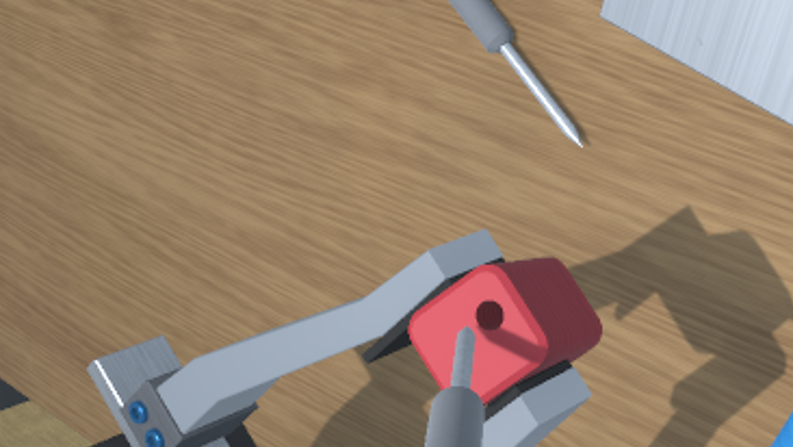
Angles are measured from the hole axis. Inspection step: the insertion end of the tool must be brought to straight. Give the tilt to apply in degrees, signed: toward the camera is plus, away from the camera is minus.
16.1°
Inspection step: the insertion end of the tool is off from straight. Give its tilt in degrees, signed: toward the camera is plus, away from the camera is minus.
-16.1°
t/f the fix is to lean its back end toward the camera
false
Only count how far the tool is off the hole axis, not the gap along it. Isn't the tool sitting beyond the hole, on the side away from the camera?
Yes
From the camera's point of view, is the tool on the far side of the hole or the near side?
The far side
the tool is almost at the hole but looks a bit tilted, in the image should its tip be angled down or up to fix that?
its tip should be angled down.
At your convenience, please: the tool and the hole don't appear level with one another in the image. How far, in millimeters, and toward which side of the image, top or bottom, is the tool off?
Toward the bottom, 1.3 mm
